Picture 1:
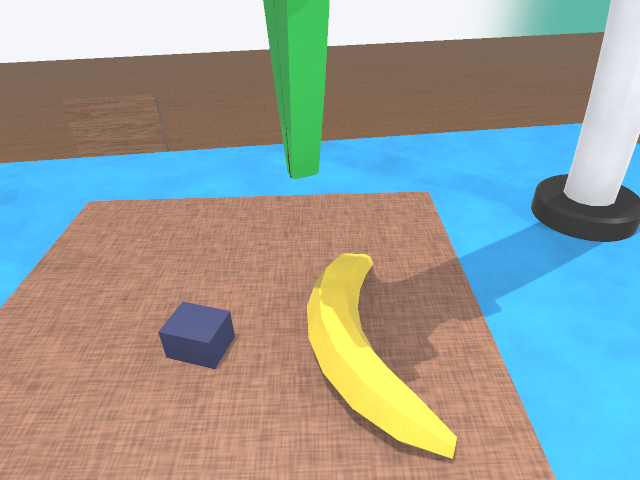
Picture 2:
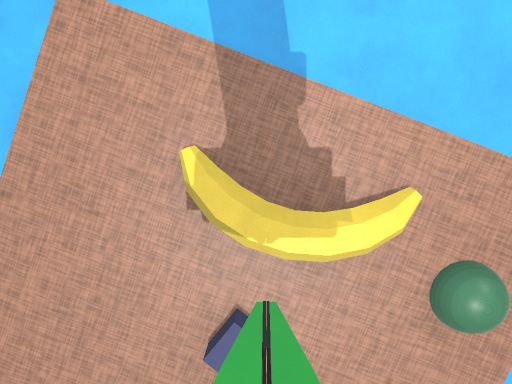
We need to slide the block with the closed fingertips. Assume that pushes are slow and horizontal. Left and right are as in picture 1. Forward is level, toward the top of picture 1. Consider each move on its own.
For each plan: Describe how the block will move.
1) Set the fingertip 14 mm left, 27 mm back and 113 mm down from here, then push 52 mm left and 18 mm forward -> It slides along with almost no turn.
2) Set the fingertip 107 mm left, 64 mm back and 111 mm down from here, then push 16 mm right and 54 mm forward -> It slides, and turns clockwise by about 30° (seen from above).
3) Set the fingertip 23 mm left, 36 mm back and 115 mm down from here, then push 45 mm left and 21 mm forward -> It slides, and turns clockwise by about 20° (seen from above).
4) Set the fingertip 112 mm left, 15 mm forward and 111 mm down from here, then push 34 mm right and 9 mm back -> It slides, and turns clockwise by about 25° (seen from above).
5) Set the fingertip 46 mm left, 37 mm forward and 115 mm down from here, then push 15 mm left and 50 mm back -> It slides, and turns clockwise by about 50° (seen from above).
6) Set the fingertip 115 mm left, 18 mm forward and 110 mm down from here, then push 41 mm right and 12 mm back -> It slides, and turns clockwise by about 35° (seen from above).
